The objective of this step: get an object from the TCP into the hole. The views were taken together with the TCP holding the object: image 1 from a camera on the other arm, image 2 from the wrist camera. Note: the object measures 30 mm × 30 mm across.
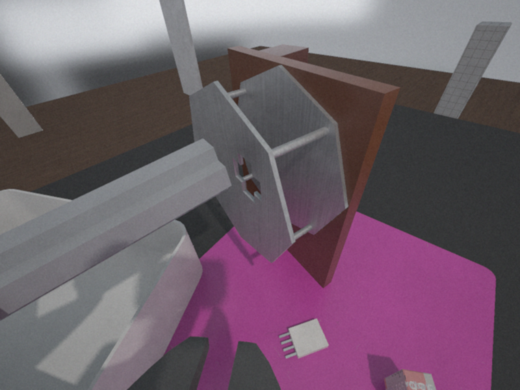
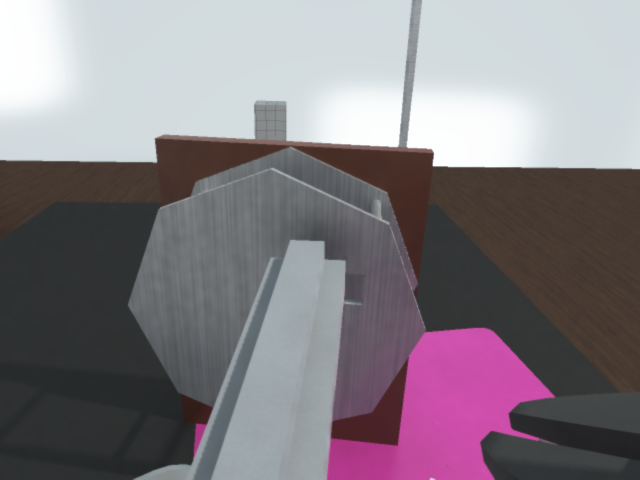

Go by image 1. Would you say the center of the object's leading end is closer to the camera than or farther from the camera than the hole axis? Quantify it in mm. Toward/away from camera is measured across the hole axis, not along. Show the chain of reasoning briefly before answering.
Image 1: tip at [216, 164], hole at [246, 179]
Image 2: tip at [308, 273], hole at [328, 287]
Let g be the gap along the axis, d the offset away from image 1's camera, and s the offset downward in image 1
s ≈ -15.4 mm
In image 1 it looks 12.6 mm out along the axis: 0.93 g + 0.37 d + 0.02 s = 12.6
In image 2 it looks -9.0 mm across the axis (right is positive): -0.68 d + 0.73 s = -9.0
Solving: g = 15.2 mm, d = -3.3 mm
Answer: 3.3 mm closer
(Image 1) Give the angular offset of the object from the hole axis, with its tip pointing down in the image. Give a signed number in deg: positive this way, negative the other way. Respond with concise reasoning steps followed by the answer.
Tip at [216, 164]
50 mm back along its center line: [132, 209]
If it were straight, that would be at [126, 201]
The difference has a component of 9.1 px down in the image
At about 2.01 px/mm, that's 9.1 / 2.01 = 4.5 mm
Its tail end leans asin(4.5 / 50) = 5° that way, so its tip points up in the image
Answer: -5
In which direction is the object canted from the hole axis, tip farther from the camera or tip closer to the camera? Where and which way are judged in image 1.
closer
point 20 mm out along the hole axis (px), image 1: [218, 192]
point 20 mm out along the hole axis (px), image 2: [323, 310]
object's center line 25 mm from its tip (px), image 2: [299, 310]
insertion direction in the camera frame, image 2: [0.11, -0.38, 0.92]
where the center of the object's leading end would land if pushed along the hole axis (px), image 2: [312, 257]
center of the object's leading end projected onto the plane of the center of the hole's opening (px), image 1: [238, 155]
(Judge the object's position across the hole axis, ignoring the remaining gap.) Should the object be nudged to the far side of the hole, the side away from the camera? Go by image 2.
Yes
